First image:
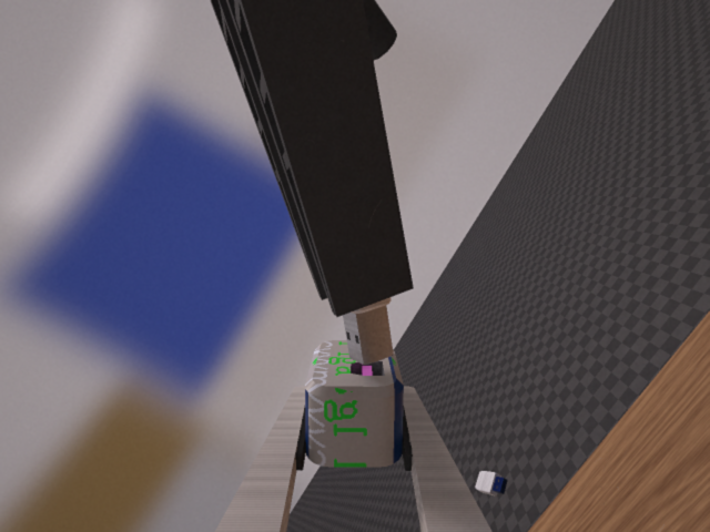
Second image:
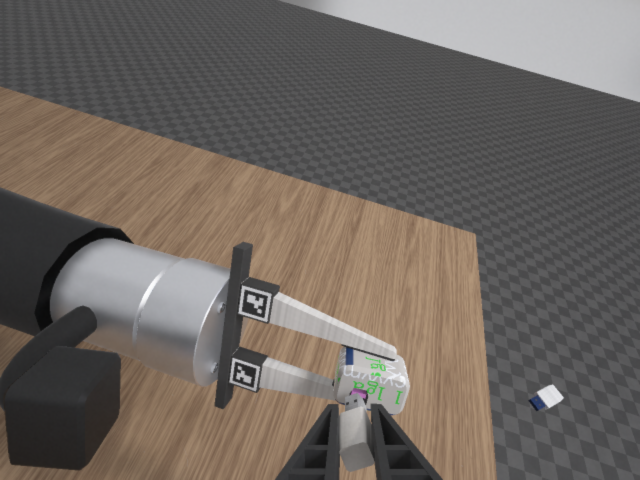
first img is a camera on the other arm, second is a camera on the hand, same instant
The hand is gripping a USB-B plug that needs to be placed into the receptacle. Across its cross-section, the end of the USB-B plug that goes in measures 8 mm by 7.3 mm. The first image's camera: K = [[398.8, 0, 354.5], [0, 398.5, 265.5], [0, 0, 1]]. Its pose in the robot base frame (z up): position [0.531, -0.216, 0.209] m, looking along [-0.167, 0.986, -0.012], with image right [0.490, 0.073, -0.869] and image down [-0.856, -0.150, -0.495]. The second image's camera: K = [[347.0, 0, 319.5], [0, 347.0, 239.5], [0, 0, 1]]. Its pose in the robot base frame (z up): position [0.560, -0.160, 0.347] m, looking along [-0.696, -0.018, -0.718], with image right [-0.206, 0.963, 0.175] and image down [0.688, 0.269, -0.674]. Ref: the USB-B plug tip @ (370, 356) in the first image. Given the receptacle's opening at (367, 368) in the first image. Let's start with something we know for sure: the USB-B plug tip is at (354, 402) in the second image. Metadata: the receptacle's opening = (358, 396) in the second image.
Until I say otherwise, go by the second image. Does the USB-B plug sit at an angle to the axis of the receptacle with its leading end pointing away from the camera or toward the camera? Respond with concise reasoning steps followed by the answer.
Leading end at (354, 402)
30 mm back along its center line: (356, 452)
If it were straight, that would be at (354, 463)
The difference has a component of 10.3 px toward the camera
At about 2.28 px/mm, that's 10.3 / 2.28 = 4.5 mm
Its rear end leans asin(4.5 / 30) = 9° that way, so its leading end points away from the camera
Answer: away
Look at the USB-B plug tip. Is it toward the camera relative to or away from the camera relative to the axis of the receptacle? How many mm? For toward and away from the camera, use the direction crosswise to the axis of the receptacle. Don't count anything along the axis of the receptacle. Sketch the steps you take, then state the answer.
The second image: leading end at (354, 402), receptacle at (358, 396)
The first image: leading end at (370, 356), receptacle at (367, 368)
Let g be the gap along the axis, d the offset away from the second image's camera, and s the offset to the right in the second image
s ≈ -1.9 mm
In the second image it looks 2.3 mm out along the axis: 0.64 g + 0.77 d + 0.01 s = 2.3
In the first image it looks 2.5 mm out along the axis: 0.92 g + 0.1 d + 0.38 s = 2.5
Solving: g = 3.5 mm, d = 0.1 mm
Answer: away, 0.1 mm
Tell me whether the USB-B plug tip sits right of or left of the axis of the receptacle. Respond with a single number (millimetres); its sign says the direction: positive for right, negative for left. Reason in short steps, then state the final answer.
Leading end at (354, 402), receptacle at (358, 396)
Gap along the axis ≈ 3.5 mm
Pushed straight in, it lands at (354, 396)
Its miss has a component of 4.4 px left
Scale that way ≈ 2.28 px/mm
Offset = 4.4 / 2.28 = 1.9 mm
Answer: -1.9
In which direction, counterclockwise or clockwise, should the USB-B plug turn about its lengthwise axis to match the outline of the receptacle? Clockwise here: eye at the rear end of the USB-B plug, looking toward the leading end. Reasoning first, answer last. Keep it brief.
Across its leading end, its midline runs from (345, 404) to (363, 399)
Matched to the receptacle, that would run from (345, 399) to (363, 404)
So it's rolled about 33° counterclockwise
Answer: clockwise
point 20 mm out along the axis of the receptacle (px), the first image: (367, 283)
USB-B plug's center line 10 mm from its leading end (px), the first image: (363, 314)
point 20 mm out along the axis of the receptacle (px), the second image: (359, 432)
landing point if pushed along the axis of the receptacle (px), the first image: (369, 371)
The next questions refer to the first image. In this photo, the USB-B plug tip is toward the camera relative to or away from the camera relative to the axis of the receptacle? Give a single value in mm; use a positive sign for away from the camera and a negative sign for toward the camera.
-1.8
